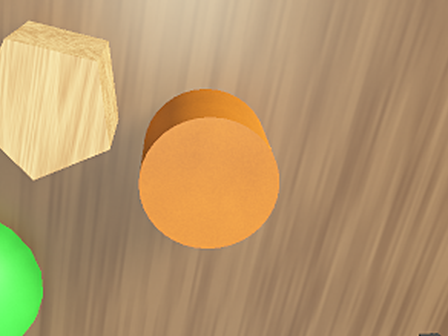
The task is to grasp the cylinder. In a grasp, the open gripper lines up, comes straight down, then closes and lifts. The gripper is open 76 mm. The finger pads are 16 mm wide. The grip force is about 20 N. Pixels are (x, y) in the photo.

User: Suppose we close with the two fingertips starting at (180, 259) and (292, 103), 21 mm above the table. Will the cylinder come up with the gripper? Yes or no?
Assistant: Yes
